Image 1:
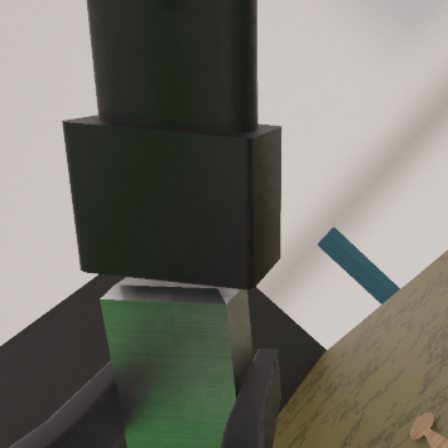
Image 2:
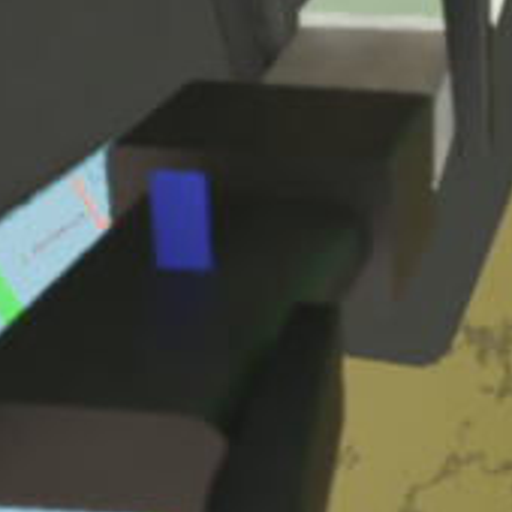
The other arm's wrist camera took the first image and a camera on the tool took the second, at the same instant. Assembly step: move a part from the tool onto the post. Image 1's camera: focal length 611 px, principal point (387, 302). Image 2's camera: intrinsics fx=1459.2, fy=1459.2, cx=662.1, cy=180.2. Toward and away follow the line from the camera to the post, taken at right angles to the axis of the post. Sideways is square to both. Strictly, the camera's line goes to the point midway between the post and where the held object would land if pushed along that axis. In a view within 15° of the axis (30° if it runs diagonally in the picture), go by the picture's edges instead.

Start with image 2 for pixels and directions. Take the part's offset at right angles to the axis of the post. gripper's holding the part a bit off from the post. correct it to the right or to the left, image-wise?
to the right
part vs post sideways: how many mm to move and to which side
2.4 mm, right
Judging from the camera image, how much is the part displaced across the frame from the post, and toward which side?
2.4 mm toward the left
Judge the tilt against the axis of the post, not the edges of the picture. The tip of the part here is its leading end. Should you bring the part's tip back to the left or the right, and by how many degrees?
The left, 4°
